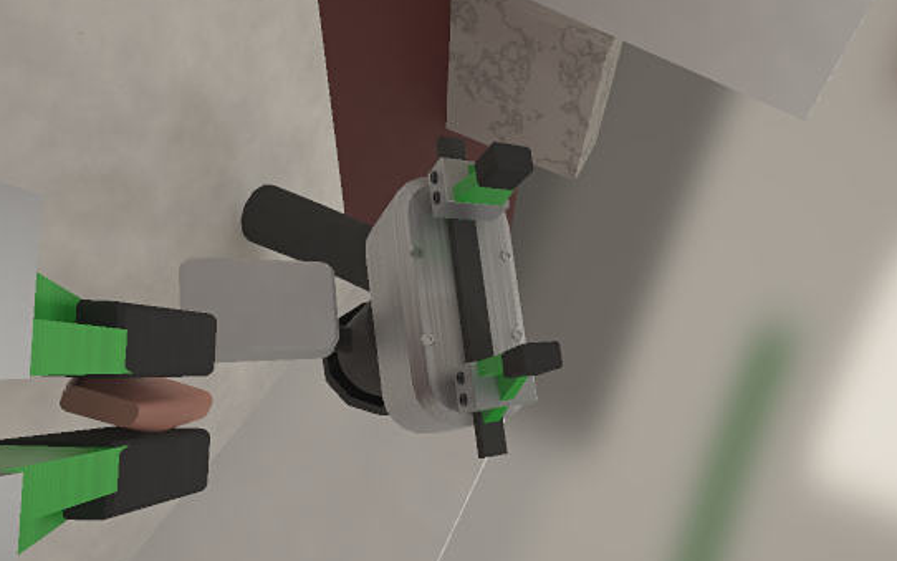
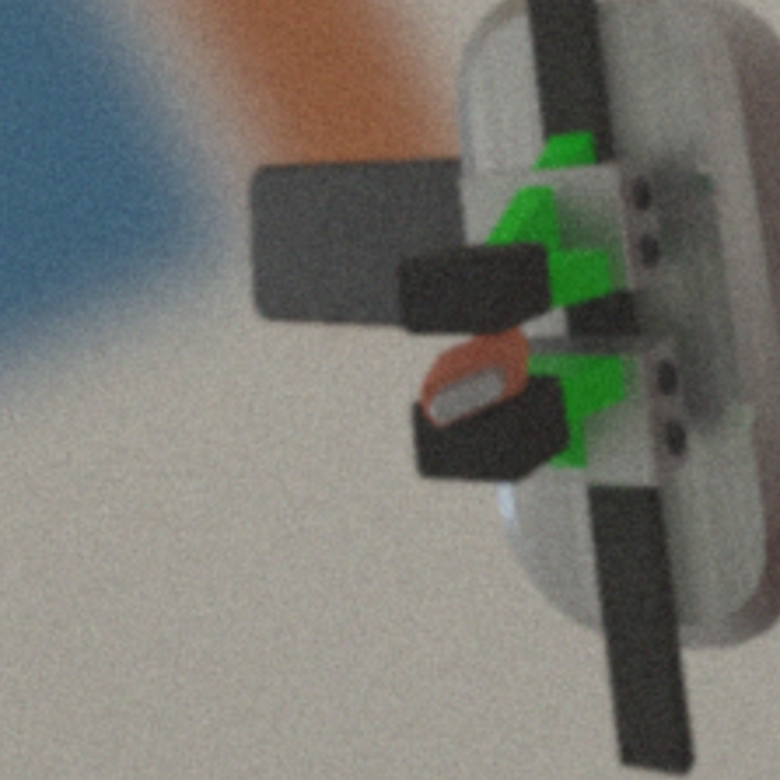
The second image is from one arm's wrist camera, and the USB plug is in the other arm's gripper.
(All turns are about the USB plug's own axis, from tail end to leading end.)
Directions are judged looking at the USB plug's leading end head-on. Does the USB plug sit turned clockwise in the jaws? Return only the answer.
no
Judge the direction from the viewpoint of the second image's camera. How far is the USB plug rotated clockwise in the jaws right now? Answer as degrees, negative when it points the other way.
-19.6
